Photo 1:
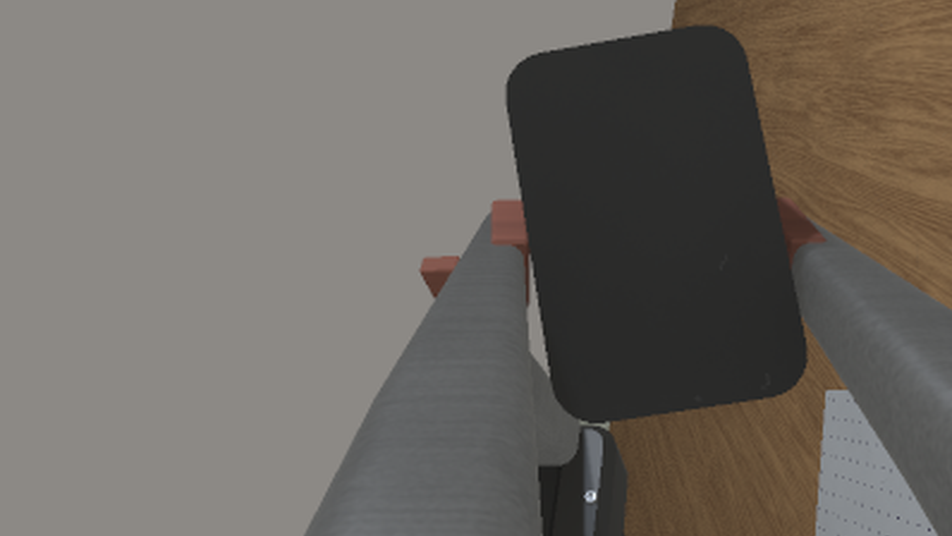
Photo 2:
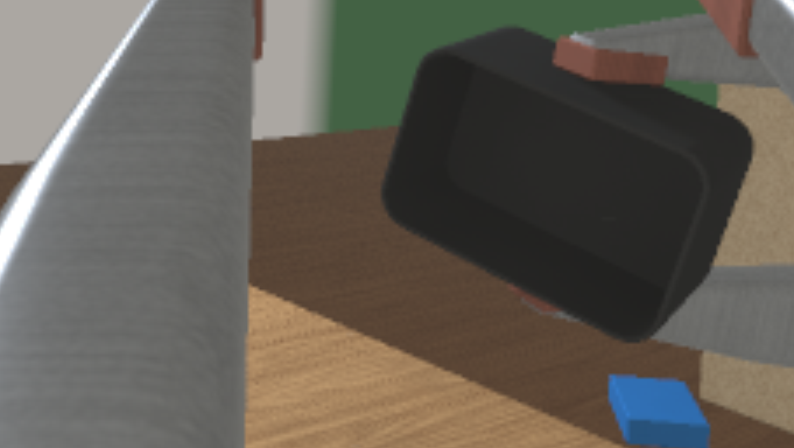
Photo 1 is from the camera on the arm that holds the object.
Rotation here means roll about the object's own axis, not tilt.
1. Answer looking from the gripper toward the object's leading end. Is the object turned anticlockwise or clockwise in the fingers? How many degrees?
anticlockwise, 8 deg
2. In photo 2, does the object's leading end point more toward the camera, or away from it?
toward
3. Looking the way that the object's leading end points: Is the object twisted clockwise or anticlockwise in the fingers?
anticlockwise
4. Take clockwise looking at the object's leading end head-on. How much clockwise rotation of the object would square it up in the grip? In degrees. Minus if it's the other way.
-8
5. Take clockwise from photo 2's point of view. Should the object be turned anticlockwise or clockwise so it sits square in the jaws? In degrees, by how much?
anticlockwise, 8 deg
